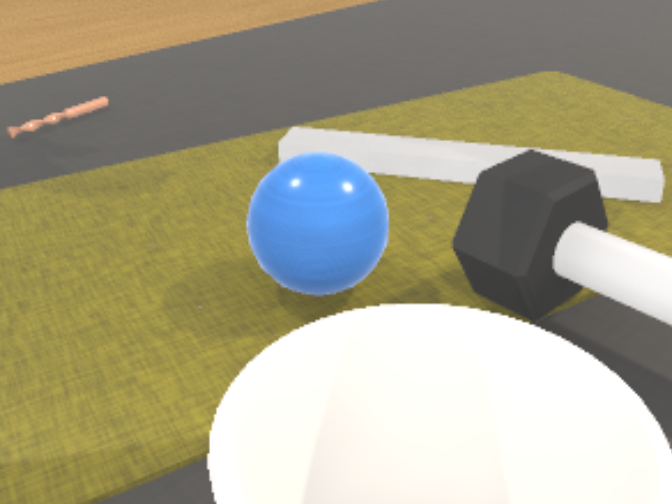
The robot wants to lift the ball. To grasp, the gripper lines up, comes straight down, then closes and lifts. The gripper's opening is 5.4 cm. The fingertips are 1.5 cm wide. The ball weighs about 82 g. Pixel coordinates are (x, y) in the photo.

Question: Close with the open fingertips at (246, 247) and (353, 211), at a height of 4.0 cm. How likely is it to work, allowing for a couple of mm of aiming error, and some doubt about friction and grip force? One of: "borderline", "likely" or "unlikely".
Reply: unlikely
